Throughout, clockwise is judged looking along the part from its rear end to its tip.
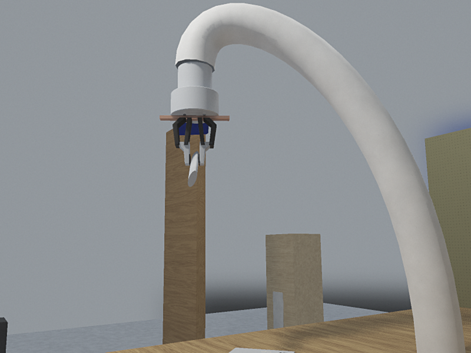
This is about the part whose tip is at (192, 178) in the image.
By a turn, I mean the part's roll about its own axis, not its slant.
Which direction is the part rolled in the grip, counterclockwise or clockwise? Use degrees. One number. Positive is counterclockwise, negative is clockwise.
20

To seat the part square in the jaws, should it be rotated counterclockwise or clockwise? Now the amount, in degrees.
clockwise, 20 deg
